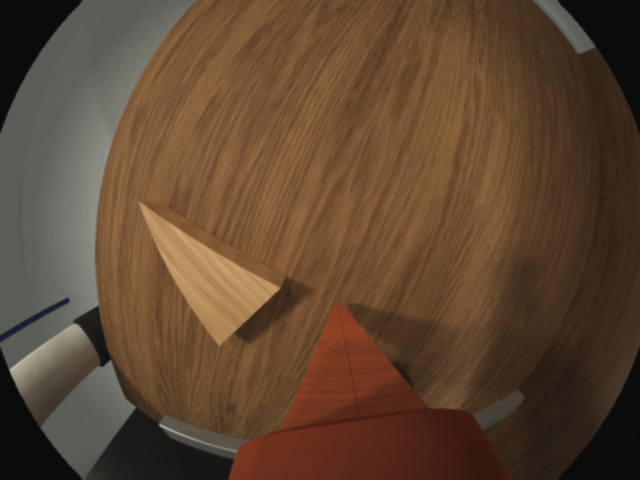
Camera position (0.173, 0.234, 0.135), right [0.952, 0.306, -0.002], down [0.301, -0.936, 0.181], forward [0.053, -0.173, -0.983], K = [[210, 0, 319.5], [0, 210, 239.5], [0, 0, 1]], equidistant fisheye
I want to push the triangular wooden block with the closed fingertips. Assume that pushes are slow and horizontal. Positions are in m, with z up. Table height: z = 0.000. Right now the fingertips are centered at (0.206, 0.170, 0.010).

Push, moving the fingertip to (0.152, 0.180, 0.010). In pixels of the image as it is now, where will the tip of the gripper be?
(264, 272)

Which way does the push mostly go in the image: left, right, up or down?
left

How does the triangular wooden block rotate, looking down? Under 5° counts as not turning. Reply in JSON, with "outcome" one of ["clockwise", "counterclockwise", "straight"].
{"outcome": "counterclockwise"}

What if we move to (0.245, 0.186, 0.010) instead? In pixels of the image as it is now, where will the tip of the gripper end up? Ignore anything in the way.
(397, 302)

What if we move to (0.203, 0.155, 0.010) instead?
(327, 325)

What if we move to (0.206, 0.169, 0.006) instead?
(336, 307)
